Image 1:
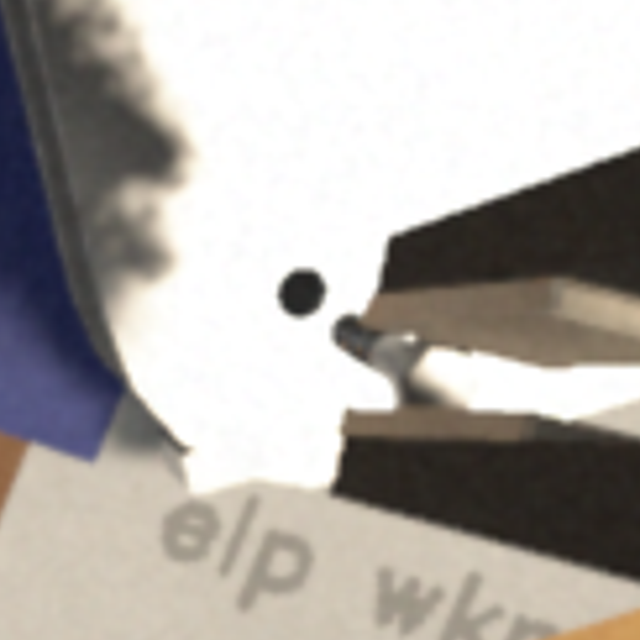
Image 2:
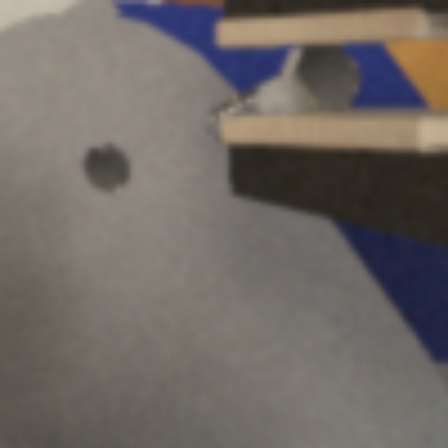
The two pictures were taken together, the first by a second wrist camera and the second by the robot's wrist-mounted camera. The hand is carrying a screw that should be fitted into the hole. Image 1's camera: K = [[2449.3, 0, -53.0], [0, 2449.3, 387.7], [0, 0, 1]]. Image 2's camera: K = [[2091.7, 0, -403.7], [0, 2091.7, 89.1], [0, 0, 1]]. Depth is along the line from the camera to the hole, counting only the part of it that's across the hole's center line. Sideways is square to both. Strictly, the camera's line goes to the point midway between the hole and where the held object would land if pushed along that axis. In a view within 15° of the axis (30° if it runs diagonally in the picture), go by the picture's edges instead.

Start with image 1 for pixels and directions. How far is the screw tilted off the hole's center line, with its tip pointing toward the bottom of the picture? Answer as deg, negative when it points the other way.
0.2

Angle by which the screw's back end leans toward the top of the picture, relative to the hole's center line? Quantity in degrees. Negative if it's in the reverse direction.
0.2

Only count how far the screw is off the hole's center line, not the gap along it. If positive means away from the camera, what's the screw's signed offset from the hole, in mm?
-2.5 mm

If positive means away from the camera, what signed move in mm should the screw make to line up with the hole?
+2.5 mm
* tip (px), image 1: (348, 331)
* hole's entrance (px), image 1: (302, 293)
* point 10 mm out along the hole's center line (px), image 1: (349, 321)
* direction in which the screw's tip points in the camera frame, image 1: [-0.18, -0.22, 0.96]
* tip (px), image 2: (222, 124)
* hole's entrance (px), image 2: (106, 167)
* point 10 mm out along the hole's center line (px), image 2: (156, 142)
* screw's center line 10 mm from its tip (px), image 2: (286, 95)
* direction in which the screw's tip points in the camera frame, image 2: [-0.17, 0.23, 0.96]
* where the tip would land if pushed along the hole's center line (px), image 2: (135, 167)
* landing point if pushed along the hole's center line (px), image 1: (269, 283)

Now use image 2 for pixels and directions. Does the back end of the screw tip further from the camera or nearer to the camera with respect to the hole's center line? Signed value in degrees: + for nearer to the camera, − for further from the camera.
-0.2
